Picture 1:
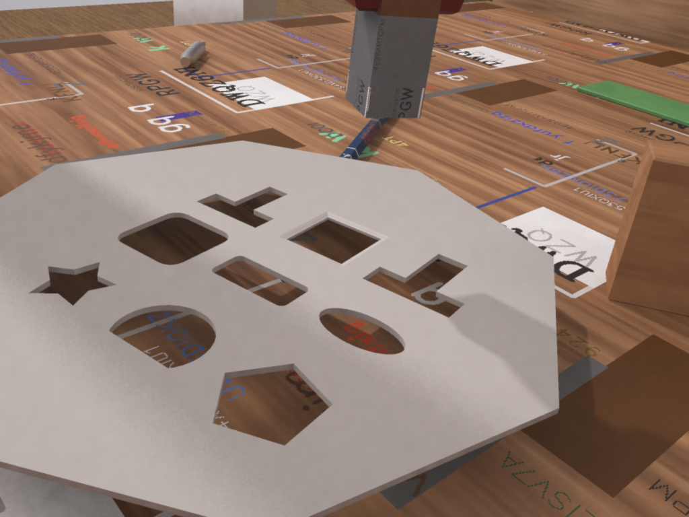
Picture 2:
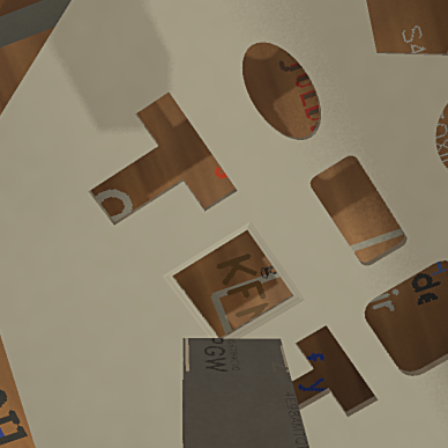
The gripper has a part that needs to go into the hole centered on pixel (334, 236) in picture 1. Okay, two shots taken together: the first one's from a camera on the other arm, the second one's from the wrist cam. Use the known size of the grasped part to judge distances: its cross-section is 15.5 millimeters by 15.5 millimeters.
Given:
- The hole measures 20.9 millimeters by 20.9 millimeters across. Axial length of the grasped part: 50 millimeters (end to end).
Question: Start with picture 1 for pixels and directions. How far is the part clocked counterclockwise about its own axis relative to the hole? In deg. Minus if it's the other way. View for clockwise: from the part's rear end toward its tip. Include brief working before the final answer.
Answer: Across its tip, its midline runs from (355, 108) to (408, 108)
Matched to the hole, that would run from (365, 113) to (397, 103)
So it's rolled about 34° clockwise
So: -34

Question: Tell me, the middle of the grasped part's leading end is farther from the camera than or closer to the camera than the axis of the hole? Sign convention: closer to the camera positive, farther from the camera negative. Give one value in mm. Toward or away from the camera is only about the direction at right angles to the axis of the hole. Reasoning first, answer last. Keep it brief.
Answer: Picture 1: tip at (382, 108), hole at (334, 236)
Picture 2: tip at (230, 380), hole at (233, 288)
Let g be the gap along the axis, d the offset away from picture 1's camera, and s the offset to the right in picture 1
s ≈ 9.9 mm
In picture 1 it looks 35.3 mm out along the axis: 0.88 g + 0.48 d - 0.01 s = 35.3
In picture 2 it looks -3.9 mm across the axis (right is positive): -0.59 d - 0.81 s = -3.9
Solving: g = 44.0 mm, d = -7.0 mm
So: +7.0

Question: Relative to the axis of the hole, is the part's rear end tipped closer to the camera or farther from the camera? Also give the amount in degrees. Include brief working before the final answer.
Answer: Tip at (382, 108)
20 mm back along its center line: (393, 31)
If it were straight, that would be at (390, 31)
The difference has a component of 0.1 px farther from the camera
At about 0.86 px/mm, that's 0.1 / 0.86 = 0.1 mm
Its rear end leans asin(0.1 / 20) = 0° that way
So: 0°

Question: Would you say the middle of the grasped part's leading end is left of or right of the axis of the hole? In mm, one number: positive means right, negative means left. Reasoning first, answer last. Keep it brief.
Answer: Tip at (382, 108), hole at (334, 236)
Gap along the axis ≈ 44.1 mm
Pushed straight in, it lands at (366, 251)
Its miss has a component of 32.5 px right
Scale that way ≈ 3.29 px/mm
Offset = 32.5 / 3.29 = 9.9 mm
So: +9.9

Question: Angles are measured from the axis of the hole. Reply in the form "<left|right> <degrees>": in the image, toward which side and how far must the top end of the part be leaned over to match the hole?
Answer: left 2

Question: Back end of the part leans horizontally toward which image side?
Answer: Right
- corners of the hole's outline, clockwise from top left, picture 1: (286, 236), (328, 214), (381, 236), (341, 261)
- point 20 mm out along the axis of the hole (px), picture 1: (339, 177)
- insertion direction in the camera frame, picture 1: [-0.08, 0.86, 0.50]
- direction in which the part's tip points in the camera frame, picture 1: [-0.12, 0.86, 0.50]
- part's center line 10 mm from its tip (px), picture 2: (236, 426)
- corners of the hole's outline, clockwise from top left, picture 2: (172, 278), (247, 231), (294, 298), (220, 342)
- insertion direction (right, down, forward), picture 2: [-0.02, -0.25, 0.97]
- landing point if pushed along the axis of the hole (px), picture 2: (207, 248)
